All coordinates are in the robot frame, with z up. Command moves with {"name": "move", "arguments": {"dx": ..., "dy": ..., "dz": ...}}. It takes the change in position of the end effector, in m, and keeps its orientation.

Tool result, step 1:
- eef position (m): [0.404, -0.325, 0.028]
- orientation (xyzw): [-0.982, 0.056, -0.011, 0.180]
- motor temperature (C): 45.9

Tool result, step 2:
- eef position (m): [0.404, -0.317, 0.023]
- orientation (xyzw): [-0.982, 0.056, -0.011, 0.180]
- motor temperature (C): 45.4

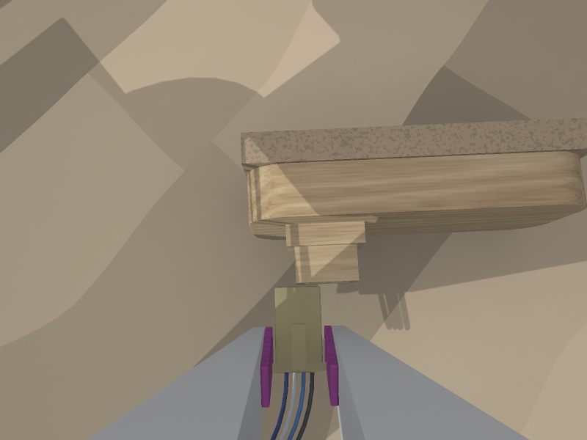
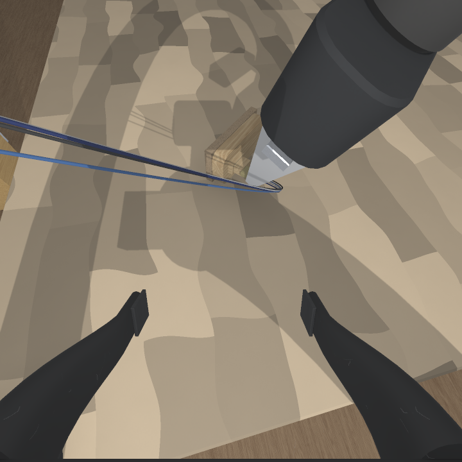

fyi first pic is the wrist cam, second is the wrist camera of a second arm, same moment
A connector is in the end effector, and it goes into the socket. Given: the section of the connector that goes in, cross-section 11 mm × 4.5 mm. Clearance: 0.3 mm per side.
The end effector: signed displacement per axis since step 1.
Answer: [0.000, 0.008, -0.005]
